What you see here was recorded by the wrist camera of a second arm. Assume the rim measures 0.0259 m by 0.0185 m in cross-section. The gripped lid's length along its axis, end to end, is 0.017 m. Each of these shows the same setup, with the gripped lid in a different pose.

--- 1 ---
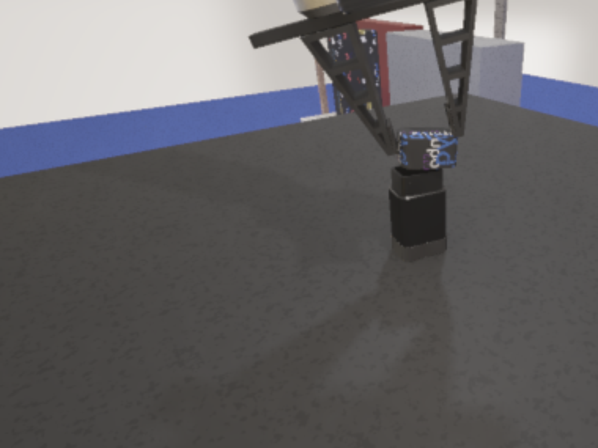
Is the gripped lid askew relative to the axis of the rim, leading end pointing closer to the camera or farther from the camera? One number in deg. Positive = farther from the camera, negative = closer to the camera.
-1
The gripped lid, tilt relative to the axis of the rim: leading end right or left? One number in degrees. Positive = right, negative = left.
-3
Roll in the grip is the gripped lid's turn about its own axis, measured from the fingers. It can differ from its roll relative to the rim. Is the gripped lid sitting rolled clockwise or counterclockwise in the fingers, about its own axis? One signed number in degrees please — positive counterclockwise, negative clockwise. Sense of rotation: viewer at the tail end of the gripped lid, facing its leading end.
11
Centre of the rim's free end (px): [416, 168]
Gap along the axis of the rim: 3 mm

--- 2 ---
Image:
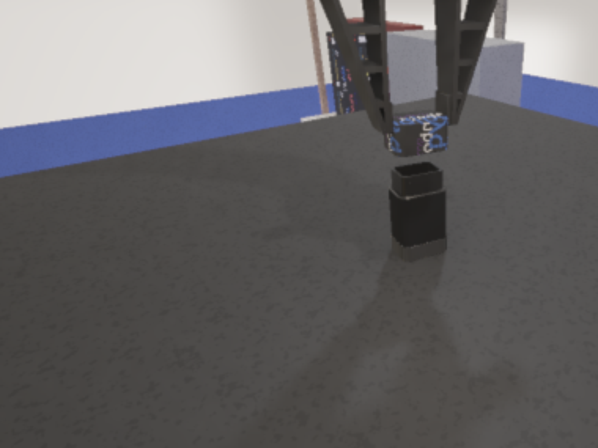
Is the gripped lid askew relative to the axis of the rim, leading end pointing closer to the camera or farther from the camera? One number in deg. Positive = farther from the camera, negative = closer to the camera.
0
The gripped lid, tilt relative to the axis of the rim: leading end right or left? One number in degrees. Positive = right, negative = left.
0
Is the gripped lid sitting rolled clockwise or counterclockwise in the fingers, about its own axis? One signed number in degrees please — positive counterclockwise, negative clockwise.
0
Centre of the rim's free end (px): [416, 168]
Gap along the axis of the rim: 12 mm

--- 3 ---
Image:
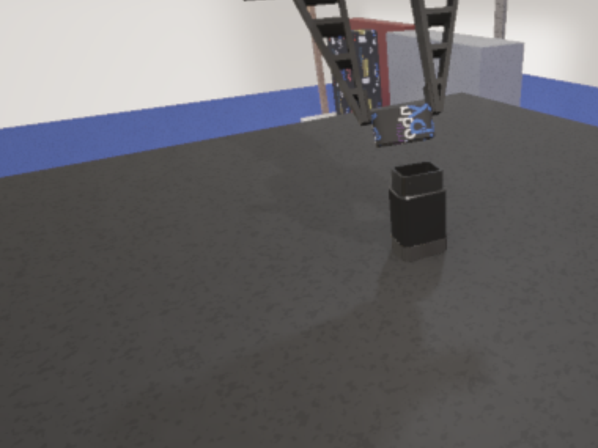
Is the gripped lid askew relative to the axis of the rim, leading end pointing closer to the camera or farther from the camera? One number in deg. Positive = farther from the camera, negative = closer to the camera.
-21
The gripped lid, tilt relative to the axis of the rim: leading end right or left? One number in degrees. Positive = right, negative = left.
8
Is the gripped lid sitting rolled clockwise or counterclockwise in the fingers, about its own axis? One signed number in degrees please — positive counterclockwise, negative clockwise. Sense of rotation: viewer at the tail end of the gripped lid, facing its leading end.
0
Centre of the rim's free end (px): [416, 168]
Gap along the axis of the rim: 17 mm
